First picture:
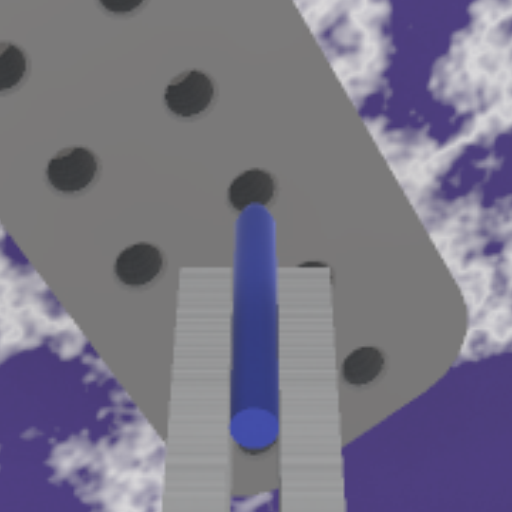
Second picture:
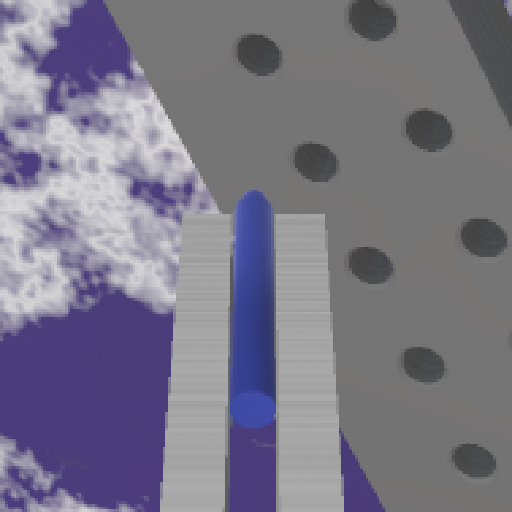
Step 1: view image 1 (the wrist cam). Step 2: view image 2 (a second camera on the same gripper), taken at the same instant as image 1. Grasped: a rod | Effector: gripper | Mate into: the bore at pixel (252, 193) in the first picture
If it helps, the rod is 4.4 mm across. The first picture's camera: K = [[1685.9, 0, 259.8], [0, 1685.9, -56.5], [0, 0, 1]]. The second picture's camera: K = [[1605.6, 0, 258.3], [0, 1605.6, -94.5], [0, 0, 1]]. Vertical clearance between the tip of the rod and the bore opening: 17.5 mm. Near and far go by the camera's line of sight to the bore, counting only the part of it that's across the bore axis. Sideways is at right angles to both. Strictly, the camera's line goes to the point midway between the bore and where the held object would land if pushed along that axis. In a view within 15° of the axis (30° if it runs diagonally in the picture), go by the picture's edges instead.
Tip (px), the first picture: (255, 213)
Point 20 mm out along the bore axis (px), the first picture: (309, 281)
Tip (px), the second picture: (254, 199)
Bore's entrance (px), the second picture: (257, 57)
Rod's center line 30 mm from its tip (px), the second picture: (253, 374)
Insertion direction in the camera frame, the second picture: [0.31, -0.40, 0.86]
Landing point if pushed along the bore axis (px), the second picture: (298, 120)
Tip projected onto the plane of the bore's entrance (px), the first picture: (208, 140)

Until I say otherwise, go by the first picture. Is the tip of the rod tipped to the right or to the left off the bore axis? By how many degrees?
Right, 16.8 deg

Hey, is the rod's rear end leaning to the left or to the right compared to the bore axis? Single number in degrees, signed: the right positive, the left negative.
-16.8

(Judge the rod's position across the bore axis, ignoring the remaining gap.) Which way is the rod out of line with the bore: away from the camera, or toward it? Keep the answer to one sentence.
It is out of line toward the camera.

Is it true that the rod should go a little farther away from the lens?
Yes

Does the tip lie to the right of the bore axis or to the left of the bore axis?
Left

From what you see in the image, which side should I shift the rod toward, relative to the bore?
The right
